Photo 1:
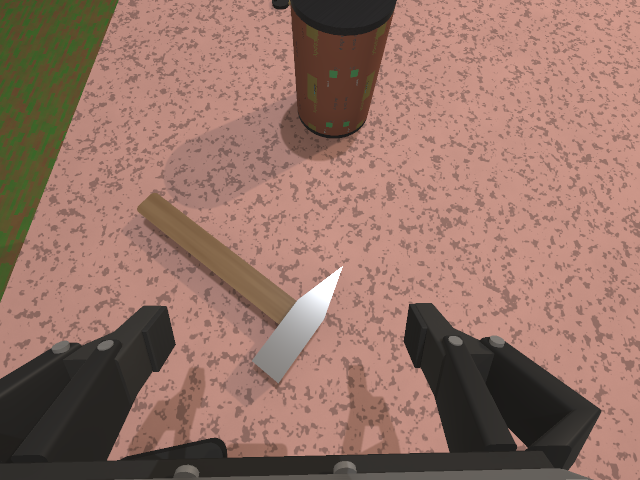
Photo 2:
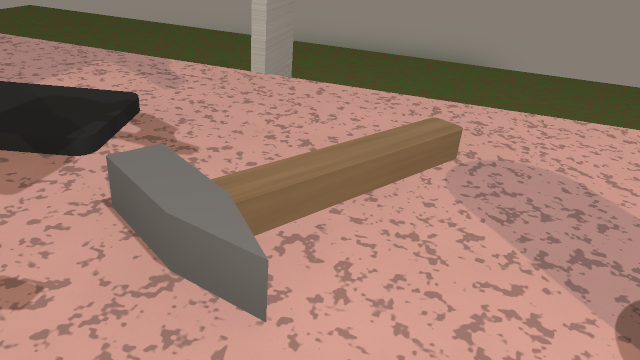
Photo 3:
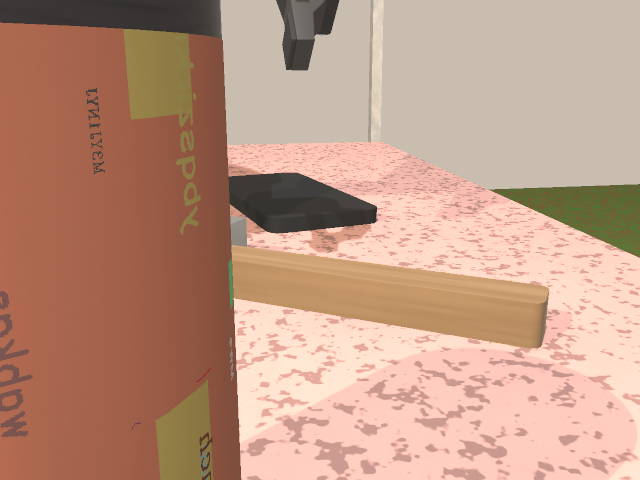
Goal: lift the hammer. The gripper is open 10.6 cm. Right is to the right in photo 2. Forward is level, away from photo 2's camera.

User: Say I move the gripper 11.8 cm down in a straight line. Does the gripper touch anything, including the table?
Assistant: Yes
